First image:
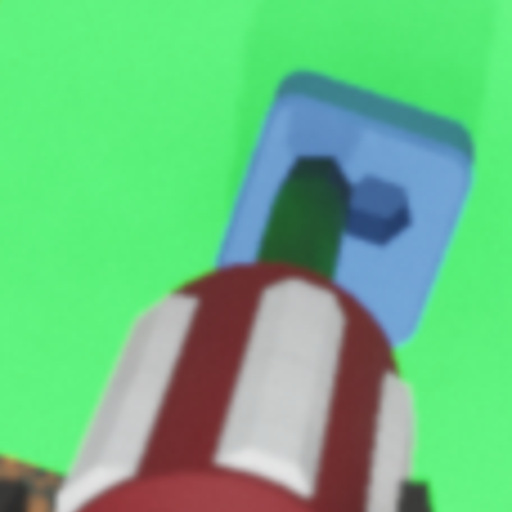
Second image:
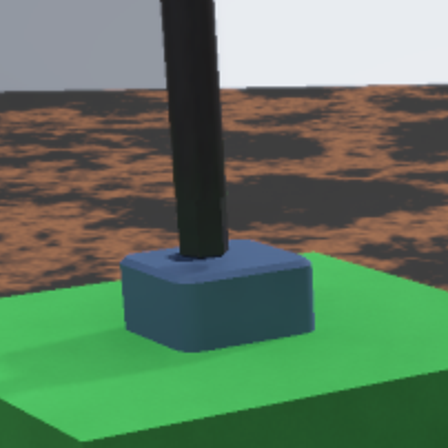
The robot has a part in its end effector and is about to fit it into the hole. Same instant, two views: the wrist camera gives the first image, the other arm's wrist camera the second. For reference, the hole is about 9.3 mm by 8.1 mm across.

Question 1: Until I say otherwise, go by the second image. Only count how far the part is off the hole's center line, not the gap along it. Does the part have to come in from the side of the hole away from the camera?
No
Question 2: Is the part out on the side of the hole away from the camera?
No
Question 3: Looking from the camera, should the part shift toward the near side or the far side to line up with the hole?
Far side
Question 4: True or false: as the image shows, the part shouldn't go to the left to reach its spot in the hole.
False
